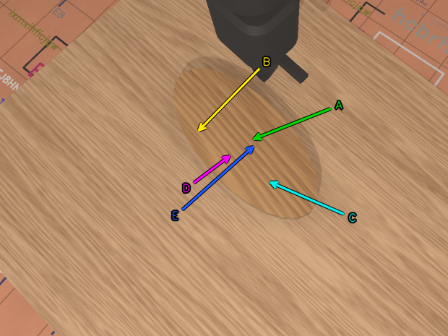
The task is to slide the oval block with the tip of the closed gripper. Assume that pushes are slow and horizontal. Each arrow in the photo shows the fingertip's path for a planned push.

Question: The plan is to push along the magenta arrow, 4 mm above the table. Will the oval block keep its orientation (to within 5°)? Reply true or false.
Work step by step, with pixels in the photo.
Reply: The push goes from [194, 182] to [229, 156].
In the photo, it goes mostly right.
The center of mass is at [244, 141].
The push's line passes through the center of mass.
Pushing right, through the center of mass, slides it with almost no turn.
Answer: true
